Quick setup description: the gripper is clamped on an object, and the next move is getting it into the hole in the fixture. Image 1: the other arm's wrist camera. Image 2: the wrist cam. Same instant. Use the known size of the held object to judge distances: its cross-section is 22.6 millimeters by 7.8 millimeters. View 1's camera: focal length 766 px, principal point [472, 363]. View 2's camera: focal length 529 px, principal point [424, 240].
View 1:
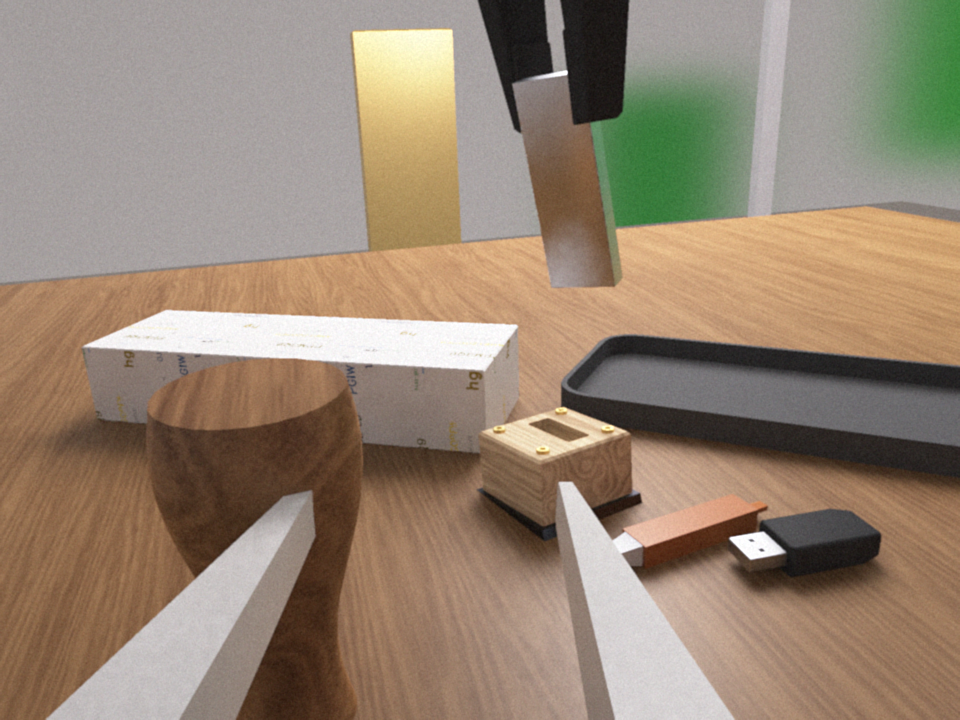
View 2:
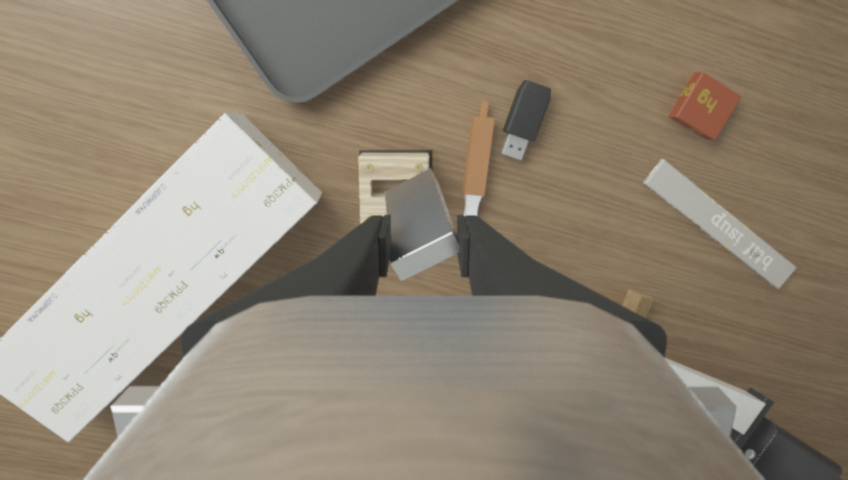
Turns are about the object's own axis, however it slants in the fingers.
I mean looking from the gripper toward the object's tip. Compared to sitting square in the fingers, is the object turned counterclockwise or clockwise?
counterclockwise
